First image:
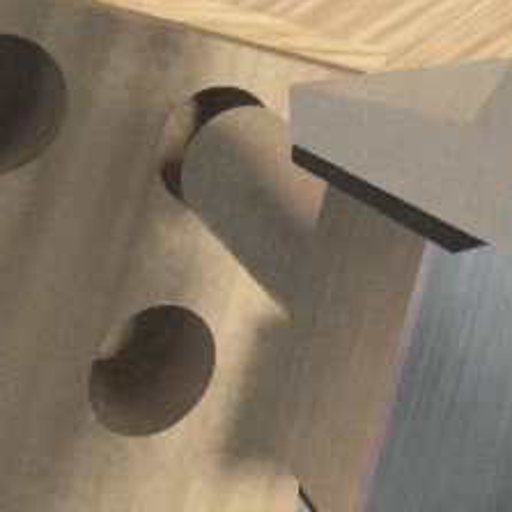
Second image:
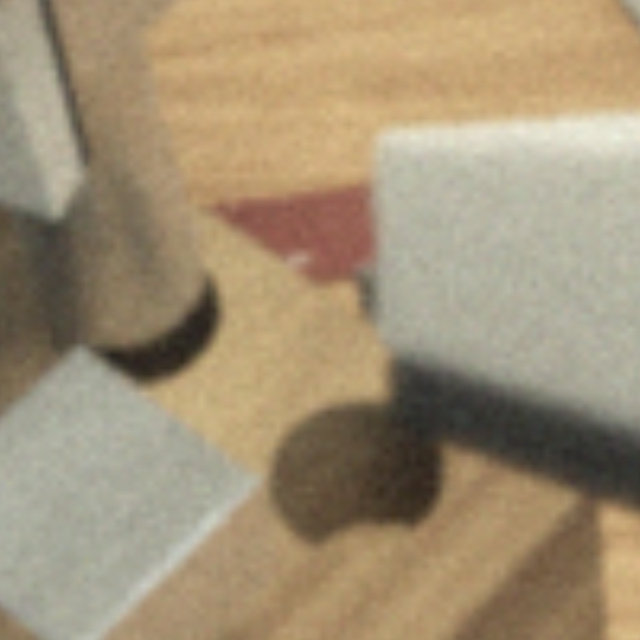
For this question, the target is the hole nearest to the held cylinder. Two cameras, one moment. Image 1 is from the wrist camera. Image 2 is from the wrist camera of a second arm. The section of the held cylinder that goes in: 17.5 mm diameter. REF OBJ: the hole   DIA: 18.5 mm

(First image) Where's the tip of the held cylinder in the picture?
(243, 168)

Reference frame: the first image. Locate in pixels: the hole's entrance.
(218, 148)

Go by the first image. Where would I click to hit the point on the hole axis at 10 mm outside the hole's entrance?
(245, 165)

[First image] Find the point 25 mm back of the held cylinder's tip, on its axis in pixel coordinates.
(319, 229)

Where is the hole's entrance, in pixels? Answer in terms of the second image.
(136, 317)

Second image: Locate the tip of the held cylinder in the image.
(123, 278)

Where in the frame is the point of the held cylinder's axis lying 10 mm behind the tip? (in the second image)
(105, 220)

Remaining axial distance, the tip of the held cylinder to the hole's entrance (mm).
8.5 mm

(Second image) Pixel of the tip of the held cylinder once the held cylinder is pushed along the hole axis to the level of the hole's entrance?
(135, 325)

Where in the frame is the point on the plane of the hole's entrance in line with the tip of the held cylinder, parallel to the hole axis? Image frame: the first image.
(220, 154)
